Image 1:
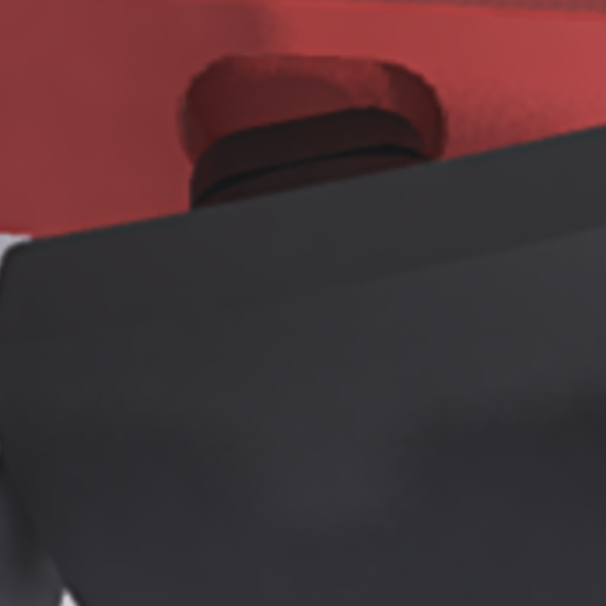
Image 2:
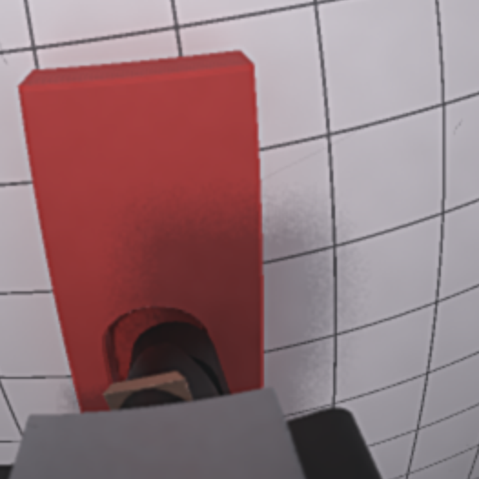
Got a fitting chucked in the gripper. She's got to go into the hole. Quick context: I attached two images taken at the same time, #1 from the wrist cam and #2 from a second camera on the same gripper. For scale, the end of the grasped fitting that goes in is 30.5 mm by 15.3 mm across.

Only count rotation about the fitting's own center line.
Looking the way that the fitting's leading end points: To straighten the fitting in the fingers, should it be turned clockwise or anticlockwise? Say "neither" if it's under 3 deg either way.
clockwise

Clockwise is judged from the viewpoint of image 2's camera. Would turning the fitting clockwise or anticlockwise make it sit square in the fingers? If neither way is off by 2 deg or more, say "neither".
clockwise

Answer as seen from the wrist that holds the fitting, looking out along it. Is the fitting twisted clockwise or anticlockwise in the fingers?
anticlockwise

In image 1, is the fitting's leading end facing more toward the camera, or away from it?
away

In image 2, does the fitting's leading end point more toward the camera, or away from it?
away
